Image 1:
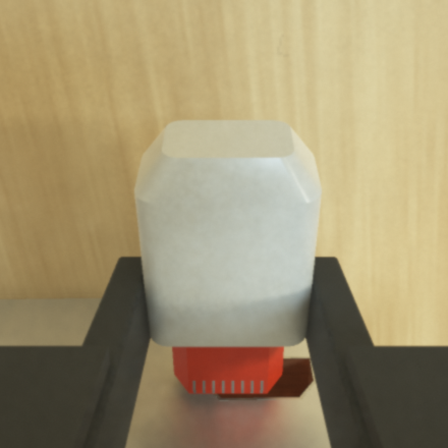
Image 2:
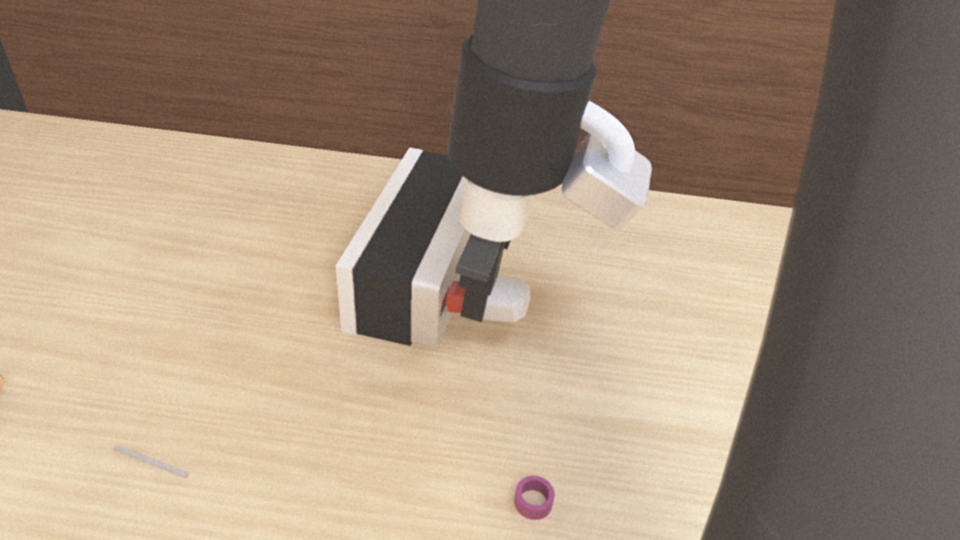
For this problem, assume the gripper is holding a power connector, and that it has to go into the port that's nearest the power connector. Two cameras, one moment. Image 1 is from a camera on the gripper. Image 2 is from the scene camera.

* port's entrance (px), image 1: [259, 377]
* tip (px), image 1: [228, 370]
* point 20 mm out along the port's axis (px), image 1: [259, 292]
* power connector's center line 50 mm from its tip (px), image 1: [228, 147]
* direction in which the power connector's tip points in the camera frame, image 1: [0.00, 0.80, 0.60]
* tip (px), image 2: [451, 294]
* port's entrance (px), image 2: [444, 300]
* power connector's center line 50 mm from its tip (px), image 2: [524, 301]
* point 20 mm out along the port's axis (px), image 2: [474, 307]
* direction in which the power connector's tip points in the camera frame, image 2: [-0.96, -0.07, 0.28]
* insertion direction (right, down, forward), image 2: [-0.97, -0.20, 0.15]
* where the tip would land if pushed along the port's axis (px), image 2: [447, 293]
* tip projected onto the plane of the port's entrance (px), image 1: [228, 380]

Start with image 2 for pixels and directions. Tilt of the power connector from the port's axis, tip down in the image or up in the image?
down

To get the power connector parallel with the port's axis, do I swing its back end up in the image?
no

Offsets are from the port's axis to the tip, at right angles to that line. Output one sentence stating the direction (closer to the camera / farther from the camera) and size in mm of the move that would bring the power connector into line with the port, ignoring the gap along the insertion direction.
Move it 4.0 mm closer to the camera.

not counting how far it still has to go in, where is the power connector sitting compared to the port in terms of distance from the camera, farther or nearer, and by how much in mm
farther, 4.0 mm

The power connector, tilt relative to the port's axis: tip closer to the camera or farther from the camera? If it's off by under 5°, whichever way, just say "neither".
farther

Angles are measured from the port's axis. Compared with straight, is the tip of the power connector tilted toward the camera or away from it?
The tip is tilted 8.0° away from the camera.

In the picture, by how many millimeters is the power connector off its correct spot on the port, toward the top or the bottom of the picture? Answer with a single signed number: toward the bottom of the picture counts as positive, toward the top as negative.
-4.8 mm

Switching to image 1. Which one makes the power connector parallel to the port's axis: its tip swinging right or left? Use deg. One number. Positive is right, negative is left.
1.2

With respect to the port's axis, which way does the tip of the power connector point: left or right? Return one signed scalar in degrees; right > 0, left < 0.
-1.2
